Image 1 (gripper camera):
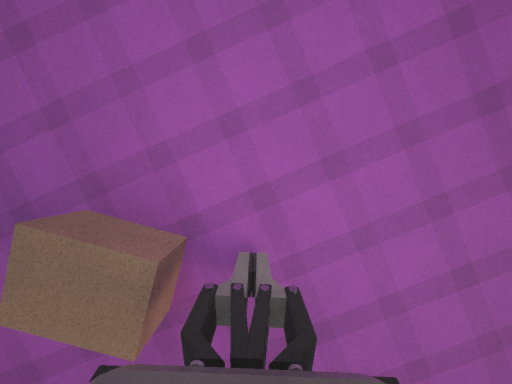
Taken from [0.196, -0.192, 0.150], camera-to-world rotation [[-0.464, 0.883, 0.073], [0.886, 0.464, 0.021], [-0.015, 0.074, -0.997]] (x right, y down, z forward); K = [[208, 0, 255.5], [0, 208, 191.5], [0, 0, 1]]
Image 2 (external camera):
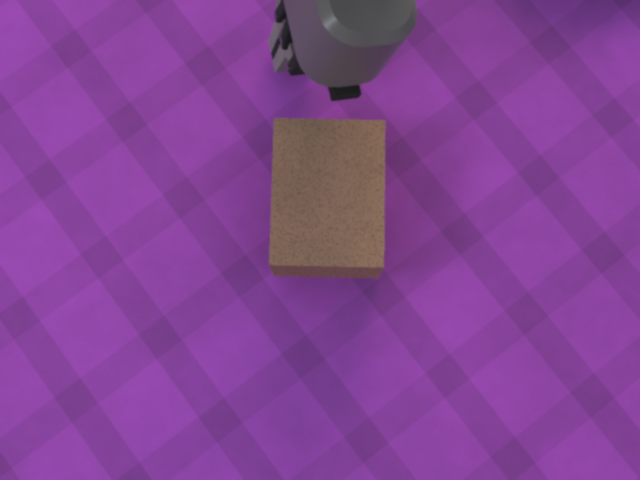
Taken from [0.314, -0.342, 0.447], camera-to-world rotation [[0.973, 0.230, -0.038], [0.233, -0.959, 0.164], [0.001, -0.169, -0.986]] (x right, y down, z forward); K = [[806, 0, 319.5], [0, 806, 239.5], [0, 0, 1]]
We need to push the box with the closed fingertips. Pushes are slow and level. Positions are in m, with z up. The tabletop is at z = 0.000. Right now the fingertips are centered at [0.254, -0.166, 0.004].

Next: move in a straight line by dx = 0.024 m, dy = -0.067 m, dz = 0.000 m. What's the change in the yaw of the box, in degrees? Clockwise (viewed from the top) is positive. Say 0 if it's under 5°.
-12

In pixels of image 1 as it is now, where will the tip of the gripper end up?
[154, 251]

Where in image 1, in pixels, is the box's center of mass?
[106, 274]
